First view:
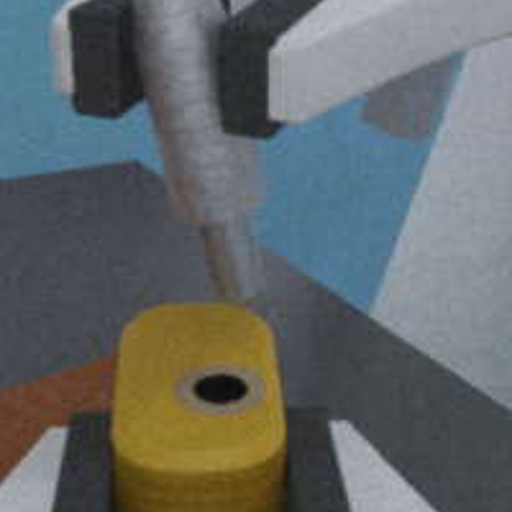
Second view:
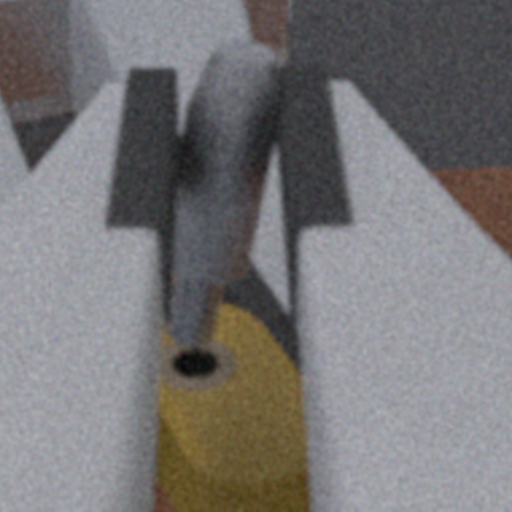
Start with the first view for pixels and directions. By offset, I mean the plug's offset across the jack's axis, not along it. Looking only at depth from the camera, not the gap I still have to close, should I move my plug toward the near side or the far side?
Toward the near side.
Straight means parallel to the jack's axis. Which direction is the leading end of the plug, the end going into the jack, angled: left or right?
right
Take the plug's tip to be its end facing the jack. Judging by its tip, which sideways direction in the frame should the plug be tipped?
Left
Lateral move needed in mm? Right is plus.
-2.4 mm
